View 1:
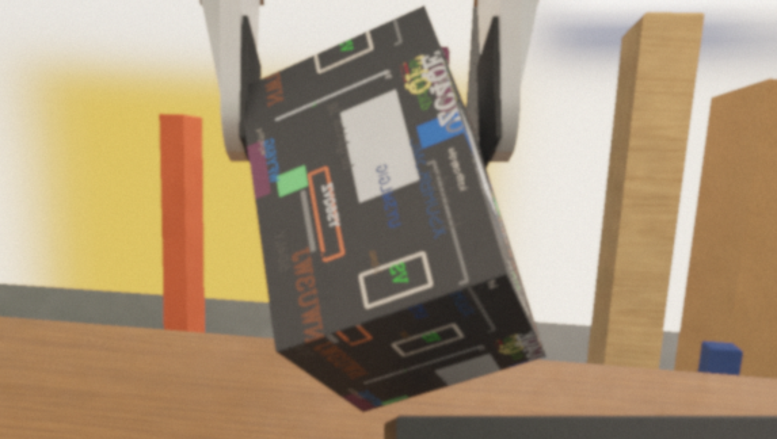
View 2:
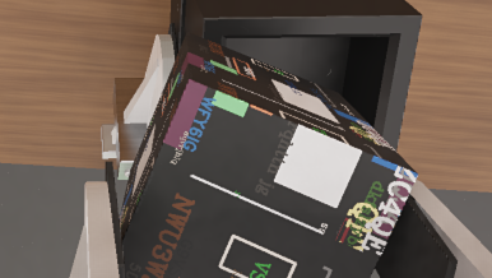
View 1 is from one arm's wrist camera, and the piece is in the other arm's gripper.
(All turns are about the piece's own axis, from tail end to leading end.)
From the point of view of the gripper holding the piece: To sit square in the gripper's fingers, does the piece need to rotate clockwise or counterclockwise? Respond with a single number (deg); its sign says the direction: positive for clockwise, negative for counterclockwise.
-22
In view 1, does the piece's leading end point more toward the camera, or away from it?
toward
